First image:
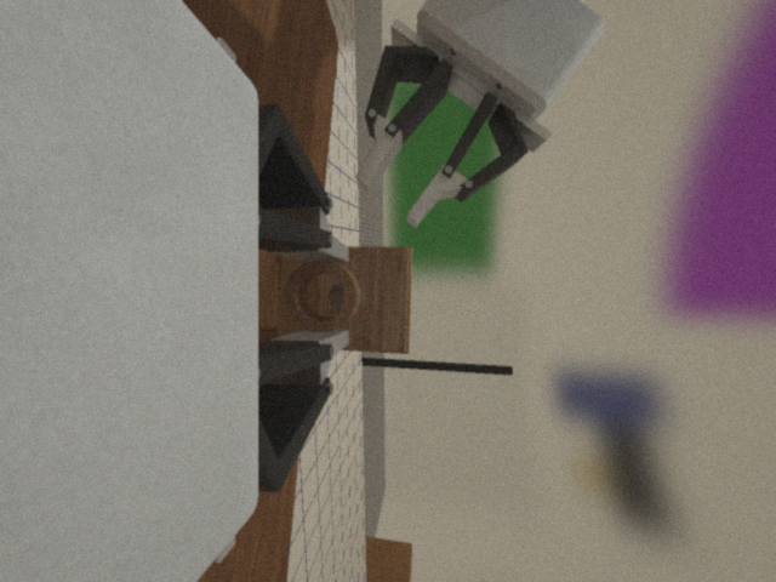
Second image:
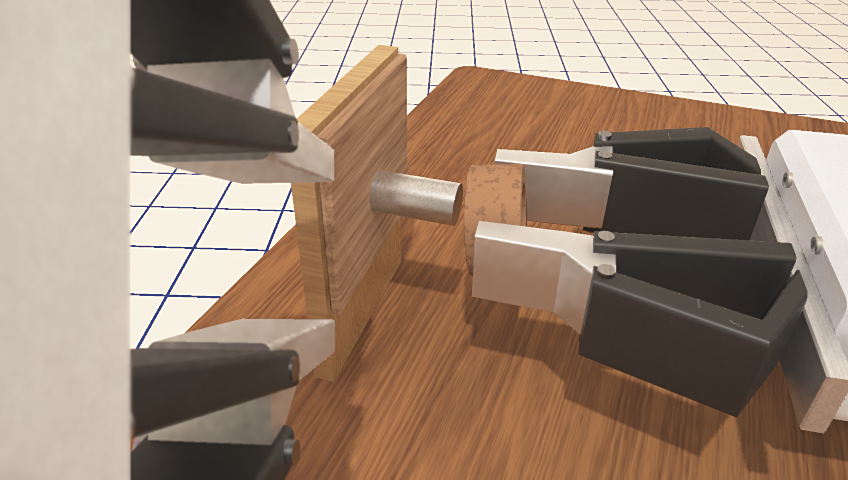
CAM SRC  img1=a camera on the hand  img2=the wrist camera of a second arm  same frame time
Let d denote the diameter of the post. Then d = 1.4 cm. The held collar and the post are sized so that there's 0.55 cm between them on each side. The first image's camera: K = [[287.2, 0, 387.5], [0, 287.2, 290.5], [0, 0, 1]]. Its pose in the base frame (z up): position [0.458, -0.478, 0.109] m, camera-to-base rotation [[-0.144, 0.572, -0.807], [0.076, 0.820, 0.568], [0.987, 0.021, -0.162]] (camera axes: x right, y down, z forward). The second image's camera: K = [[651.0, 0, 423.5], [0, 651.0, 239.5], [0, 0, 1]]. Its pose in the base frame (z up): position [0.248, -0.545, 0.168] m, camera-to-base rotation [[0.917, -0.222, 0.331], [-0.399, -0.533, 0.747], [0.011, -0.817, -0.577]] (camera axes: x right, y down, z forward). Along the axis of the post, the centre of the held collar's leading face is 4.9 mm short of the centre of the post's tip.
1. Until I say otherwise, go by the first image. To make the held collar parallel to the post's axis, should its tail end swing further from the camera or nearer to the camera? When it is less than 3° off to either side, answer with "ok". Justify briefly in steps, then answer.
Leading end at [328, 295]
10 mm back along its center line: [323, 295]
If it were straight, that would be at [321, 293]
The difference has a component of 2.7 px nearer to the camera
At about 1.81 px/mm, that's 2.7 / 1.81 = 1.5 mm
Its tail end leans asin(1.5 / 10) = 9° that way, so its leading end points further from the camera
Final answer: Further
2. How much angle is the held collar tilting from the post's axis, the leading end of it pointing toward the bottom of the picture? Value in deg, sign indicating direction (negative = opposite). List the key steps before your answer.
Leading end at [328, 295]
10 mm back along its center line: [323, 295]
If it were straight, that would be at [321, 293]
The difference has a component of 1.8 px toward the bottom of the picture
At about 1.92 px/mm, that's 1.8 / 1.92 = 0.9 mm
Its tail end leans asin(0.9 / 10) = 5° that way, so its leading end points toward the top of the picture
Final answer: -5
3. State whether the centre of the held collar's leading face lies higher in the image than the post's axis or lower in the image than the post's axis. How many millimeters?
1.3 mm lower
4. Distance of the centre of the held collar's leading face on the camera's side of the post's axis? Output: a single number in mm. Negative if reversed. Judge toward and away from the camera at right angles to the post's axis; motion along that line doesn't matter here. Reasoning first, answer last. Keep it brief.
The first image: leading end at [328, 295], post at [340, 295]
The second image: leading end at [471, 220], post at [457, 204]
Let g be the gap along the axis, d the offset away from the first image's camera, and s the offset downward in the first image
s ≈ 1.3 mm
In the first image it looks 6.4 mm out along the axis: 0.33 g + 0.94 d - 0.01 s = 6.4
In the second image it looks 5.4 mm out along the axis: 0.98 g + 0.07 d + 0.18 s = 5.4
Solving: g = 4.9 mm, d = 5.1 mm
Final answer: -5.1
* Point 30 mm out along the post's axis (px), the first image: [319, 290]
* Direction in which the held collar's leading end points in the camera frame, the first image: [0.03, -0.03, 1.00]
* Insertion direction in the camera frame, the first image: [0.16, 0.10, 0.98]
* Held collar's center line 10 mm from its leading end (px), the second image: [502, 220]
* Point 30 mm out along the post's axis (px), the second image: [550, 220]
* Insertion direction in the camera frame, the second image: [-0.96, -0.18, 0.23]
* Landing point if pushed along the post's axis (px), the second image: [457, 218]
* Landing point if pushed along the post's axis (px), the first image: [331, 295]
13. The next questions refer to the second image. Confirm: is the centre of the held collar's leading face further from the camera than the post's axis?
Yes
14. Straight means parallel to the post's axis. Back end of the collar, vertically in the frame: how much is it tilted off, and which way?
10°, up
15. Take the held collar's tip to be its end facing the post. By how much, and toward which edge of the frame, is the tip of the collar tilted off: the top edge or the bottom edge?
10° toward the bottom edge
